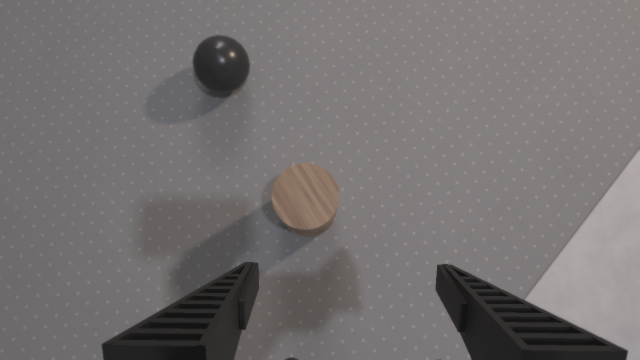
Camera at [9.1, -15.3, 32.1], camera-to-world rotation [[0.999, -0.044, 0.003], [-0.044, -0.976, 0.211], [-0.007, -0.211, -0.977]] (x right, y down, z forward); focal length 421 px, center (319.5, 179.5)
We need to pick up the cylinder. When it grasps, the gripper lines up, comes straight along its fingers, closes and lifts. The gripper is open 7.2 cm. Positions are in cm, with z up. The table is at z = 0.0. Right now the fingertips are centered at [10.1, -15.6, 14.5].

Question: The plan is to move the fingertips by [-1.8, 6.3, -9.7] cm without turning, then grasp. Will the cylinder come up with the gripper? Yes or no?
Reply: Yes

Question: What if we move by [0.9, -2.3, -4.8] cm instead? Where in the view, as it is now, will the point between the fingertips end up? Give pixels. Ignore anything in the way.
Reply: [362, 321]

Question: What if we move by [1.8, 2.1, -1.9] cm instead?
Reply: [380, 226]
